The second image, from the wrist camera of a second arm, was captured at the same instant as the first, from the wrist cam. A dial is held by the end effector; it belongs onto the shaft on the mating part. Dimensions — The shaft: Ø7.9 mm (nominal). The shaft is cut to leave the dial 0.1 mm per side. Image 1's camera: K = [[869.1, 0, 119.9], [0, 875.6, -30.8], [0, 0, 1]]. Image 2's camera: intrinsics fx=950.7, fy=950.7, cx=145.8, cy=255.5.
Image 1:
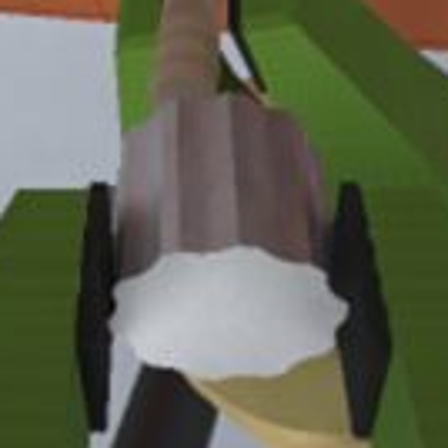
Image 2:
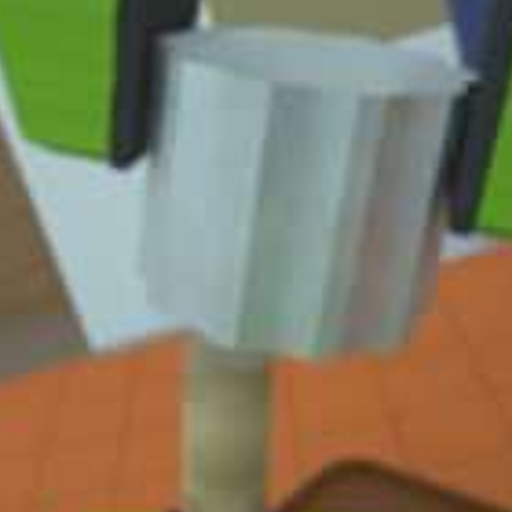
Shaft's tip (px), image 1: [182, 100]
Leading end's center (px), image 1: [218, 164]
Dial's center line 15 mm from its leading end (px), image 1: [224, 284]
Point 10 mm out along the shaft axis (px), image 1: [175, 170]
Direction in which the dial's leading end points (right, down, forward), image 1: [0.05, -0.61, 0.79]
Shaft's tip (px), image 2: [228, 349]
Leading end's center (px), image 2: [279, 290]
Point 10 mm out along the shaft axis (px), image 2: [231, 242]
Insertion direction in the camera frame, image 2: [0.02, 0.91, 0.41]
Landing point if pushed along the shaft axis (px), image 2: [275, 368]
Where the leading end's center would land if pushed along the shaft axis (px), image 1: [221, 114]
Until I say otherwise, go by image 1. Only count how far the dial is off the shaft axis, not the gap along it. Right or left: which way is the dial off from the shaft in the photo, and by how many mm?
Right, 4.6 mm
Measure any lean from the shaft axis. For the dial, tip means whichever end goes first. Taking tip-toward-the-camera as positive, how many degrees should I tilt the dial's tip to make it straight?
3 degrees
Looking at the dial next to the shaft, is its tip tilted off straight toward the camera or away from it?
Its tip is tilted off away from the camera.
